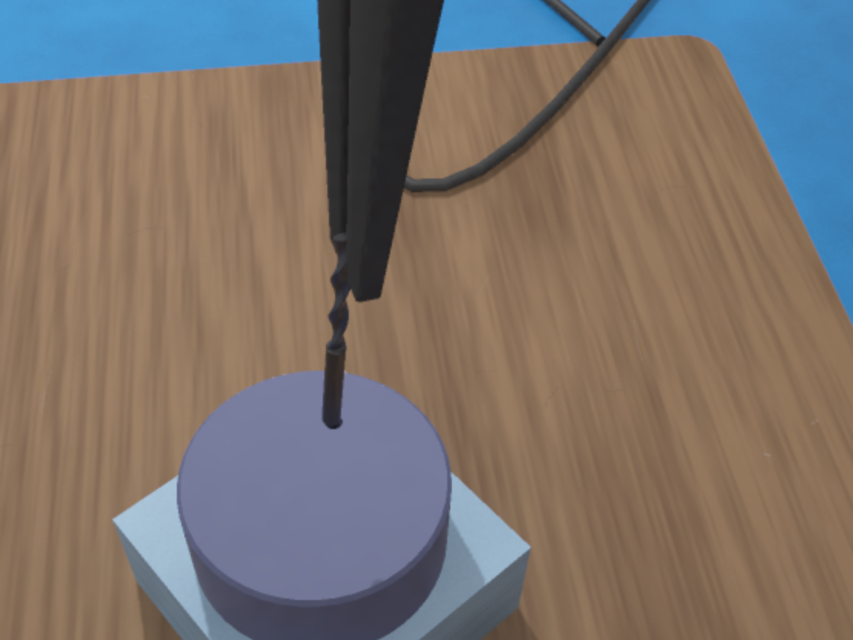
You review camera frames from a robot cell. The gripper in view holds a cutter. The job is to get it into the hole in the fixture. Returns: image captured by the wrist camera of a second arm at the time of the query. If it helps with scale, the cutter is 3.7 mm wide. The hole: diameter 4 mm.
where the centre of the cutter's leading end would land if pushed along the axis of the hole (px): [335, 485]
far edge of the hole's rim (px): [333, 414]

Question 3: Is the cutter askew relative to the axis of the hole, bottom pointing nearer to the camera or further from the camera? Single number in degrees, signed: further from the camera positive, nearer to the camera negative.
-1
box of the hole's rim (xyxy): [324, 414, 342, 429]
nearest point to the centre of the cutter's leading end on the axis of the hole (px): [329, 353]
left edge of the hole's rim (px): [324, 422]
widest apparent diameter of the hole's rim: 18 px
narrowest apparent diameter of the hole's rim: 15 px
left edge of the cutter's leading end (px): [321, 419]
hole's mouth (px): [333, 421]

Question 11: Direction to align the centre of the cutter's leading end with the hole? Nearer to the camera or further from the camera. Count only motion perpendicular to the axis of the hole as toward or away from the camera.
further

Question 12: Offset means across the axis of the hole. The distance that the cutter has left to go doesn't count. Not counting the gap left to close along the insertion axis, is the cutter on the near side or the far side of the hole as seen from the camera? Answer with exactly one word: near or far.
near
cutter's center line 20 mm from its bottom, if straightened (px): [326, 355]
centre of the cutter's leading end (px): [331, 419]
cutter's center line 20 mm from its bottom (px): [335, 354]
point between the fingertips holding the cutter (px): [354, 272]
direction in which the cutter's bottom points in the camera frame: [-0.07, 0.63, 0.77]
